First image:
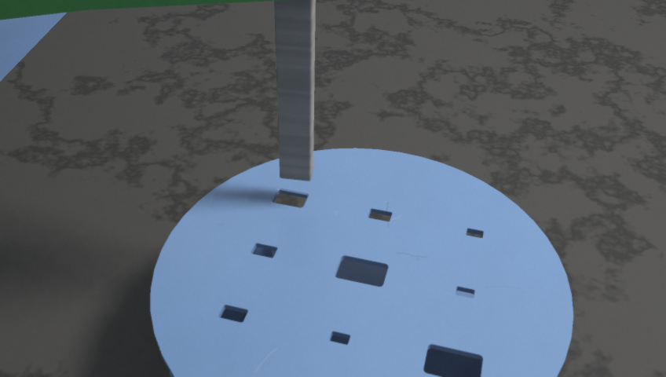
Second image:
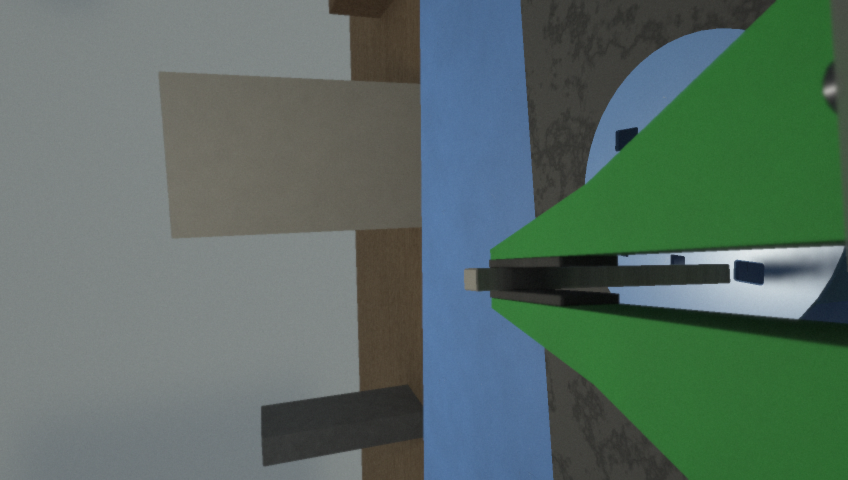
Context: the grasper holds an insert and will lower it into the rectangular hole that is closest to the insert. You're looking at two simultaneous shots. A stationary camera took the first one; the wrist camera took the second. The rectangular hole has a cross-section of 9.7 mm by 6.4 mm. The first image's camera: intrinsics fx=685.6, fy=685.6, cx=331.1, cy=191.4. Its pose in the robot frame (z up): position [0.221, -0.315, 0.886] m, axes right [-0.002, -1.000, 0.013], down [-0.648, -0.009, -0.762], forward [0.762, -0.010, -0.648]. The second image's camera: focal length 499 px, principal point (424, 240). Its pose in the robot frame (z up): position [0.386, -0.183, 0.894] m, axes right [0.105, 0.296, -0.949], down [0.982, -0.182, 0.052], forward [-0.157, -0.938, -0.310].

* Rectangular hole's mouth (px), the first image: (290, 197)
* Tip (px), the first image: (296, 173)
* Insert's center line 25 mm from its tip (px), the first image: (296, 106)
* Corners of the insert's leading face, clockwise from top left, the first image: (284, 166), (312, 169), (309, 181), (280, 178)
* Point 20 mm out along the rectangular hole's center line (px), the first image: (288, 146)
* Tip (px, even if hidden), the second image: (718, 273)
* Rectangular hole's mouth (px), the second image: (748, 272)
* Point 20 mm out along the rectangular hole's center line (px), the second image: (699, 276)
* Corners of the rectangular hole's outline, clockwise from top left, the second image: (735, 260), (763, 264), (762, 284), (734, 279)
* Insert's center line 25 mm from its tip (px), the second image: (652, 275)
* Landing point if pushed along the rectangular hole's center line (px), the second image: (741, 271)
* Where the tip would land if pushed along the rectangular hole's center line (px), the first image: (297, 199)
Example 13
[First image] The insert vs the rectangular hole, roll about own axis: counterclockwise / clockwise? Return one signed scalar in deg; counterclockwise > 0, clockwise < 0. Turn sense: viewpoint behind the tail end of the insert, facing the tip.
8
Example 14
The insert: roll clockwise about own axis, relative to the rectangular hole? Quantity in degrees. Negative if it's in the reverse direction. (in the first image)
-8
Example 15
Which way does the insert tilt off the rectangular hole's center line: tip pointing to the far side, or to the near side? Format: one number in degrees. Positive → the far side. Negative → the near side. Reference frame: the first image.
3
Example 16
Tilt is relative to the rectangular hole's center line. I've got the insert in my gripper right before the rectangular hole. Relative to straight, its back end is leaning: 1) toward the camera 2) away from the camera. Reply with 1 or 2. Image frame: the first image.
1
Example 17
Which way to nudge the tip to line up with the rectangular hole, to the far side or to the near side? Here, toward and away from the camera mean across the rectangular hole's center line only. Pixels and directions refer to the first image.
Far side
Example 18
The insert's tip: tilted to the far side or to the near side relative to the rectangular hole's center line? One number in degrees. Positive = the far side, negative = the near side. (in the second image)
-1
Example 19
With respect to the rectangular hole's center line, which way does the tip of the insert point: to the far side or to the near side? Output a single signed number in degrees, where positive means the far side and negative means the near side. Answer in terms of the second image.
-1
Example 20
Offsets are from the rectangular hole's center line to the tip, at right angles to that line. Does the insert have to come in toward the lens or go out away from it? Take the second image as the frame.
in
